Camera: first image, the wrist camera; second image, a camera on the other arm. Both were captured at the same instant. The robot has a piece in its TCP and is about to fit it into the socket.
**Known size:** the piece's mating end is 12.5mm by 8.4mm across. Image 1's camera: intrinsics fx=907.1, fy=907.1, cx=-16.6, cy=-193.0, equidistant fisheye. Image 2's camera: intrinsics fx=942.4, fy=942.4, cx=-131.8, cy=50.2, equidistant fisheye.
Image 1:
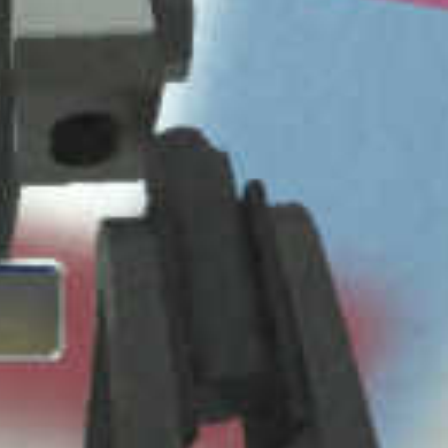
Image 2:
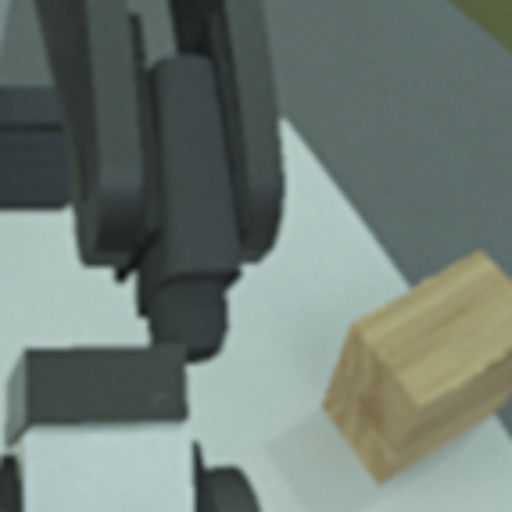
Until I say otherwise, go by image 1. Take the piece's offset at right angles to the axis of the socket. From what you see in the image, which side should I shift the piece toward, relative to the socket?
The left
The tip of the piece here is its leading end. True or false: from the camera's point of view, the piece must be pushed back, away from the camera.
False
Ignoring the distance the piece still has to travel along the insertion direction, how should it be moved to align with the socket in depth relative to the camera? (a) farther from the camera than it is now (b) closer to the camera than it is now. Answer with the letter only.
b
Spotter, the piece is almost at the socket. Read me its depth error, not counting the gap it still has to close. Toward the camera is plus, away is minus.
-4.2 mm
